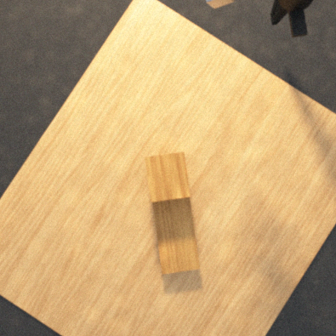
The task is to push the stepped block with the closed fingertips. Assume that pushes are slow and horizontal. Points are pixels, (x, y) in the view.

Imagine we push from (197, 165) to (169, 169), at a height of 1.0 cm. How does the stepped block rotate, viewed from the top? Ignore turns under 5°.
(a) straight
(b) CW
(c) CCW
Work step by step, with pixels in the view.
In the view, it goes mostly left.
The center of mass is at (170, 198).
The push's line passes above the center of mass.
Pushing left, above the center of mass, turns it counterclockwise.
Answer: c
